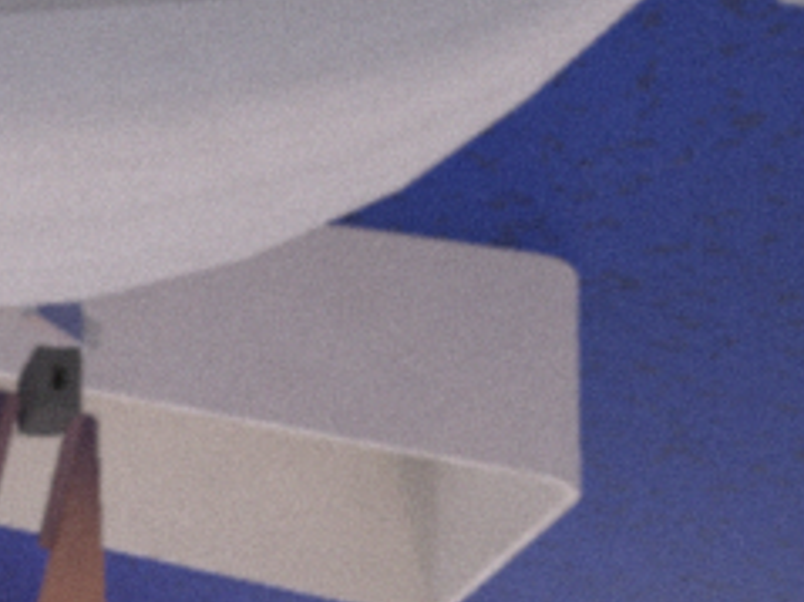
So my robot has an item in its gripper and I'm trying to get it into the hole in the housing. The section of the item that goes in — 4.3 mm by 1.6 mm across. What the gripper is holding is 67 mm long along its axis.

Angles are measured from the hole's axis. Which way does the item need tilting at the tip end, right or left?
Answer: Left

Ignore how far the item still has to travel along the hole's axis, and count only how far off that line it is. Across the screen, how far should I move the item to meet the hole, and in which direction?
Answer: 1 mm to the left

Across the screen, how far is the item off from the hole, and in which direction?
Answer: 1 mm to the right
